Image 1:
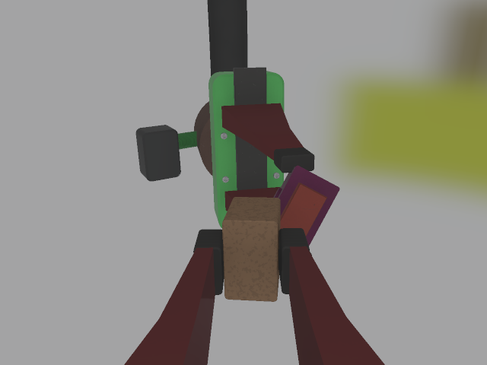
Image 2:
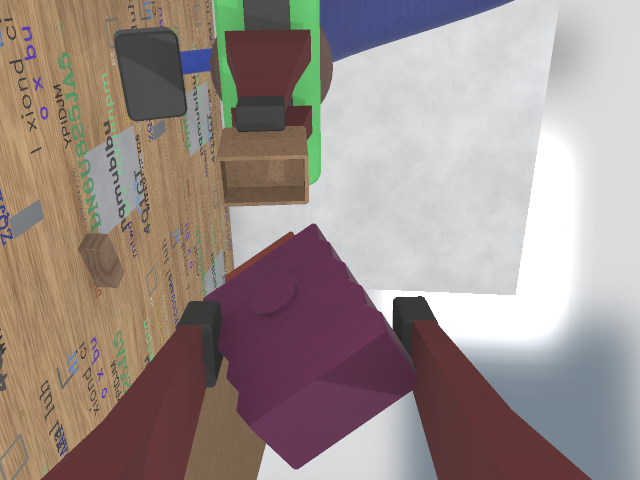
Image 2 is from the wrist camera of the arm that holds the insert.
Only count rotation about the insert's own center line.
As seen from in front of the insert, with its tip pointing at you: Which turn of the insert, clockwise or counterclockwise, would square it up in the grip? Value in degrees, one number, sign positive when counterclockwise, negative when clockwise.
+28.7

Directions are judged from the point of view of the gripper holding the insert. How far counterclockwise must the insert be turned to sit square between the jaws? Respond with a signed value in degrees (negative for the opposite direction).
-28.7

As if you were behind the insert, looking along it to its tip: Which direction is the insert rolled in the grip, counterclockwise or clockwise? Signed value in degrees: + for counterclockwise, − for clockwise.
+28.7

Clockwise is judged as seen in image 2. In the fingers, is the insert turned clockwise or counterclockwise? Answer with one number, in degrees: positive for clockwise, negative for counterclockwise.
-28.7
